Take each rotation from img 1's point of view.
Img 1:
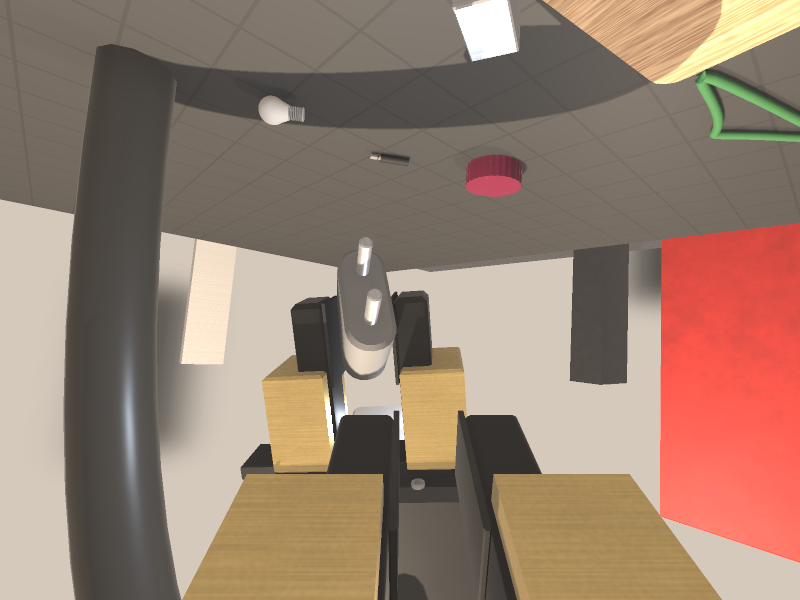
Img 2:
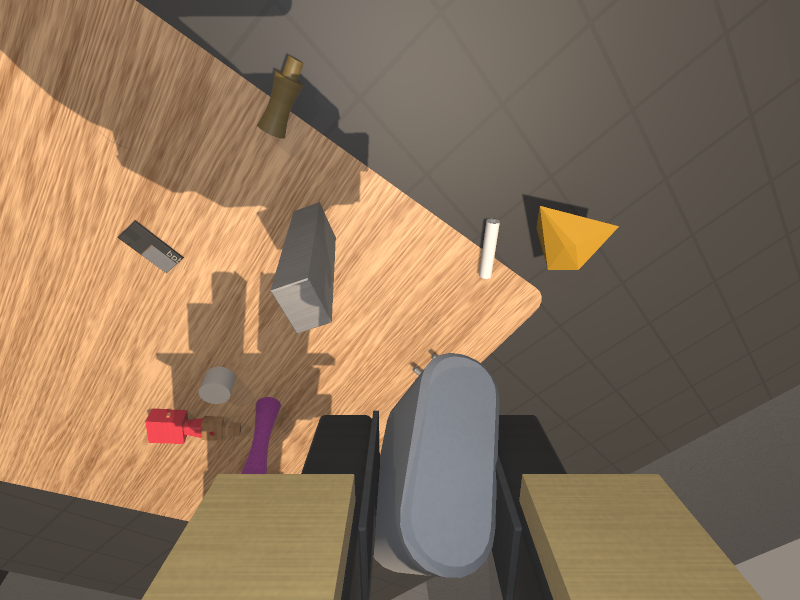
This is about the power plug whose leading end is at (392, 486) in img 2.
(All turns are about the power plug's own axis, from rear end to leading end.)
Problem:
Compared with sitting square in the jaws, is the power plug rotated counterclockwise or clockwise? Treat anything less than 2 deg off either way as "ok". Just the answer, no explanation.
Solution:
Counterclockwise
